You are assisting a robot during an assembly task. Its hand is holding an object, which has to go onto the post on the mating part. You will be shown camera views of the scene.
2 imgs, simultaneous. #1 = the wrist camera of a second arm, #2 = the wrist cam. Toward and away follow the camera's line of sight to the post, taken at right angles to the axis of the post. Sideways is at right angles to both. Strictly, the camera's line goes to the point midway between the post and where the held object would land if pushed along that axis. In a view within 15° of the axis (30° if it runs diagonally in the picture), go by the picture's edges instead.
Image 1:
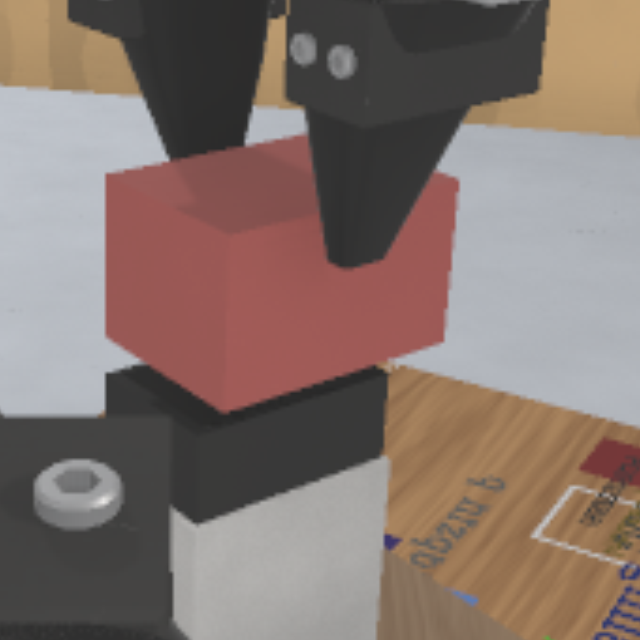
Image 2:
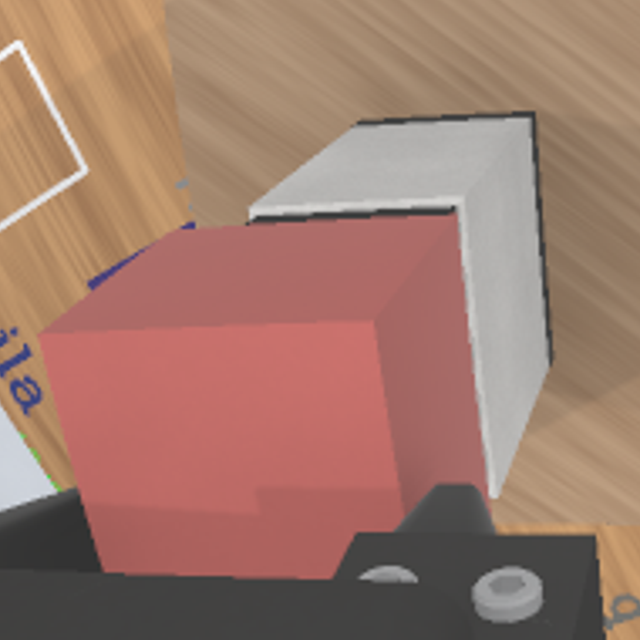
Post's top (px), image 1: [247, 373]
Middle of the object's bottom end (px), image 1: [275, 341]
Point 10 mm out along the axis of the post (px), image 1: [249, 320]
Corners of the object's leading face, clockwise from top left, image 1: [106, 339], [317, 281], [443, 343], [223, 414]
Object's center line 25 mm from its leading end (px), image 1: [281, 203]
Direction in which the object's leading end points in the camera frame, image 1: [-0.02, 0.91, 0.42]
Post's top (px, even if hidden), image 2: [333, 416]
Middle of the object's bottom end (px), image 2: [339, 418]
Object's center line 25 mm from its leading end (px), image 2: [263, 534]
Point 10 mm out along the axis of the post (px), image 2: [306, 455]
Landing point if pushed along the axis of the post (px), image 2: [356, 393]
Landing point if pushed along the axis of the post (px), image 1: [273, 376]
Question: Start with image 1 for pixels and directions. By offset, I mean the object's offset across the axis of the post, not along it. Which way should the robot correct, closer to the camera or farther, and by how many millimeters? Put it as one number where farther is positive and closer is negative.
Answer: +1 mm
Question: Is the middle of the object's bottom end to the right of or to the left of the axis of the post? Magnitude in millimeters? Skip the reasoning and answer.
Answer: Right, 5 mm
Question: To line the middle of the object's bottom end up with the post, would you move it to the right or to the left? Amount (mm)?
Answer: Left, 5 mm
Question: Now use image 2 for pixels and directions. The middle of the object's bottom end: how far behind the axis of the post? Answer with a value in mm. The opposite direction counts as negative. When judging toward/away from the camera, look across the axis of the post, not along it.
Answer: -5
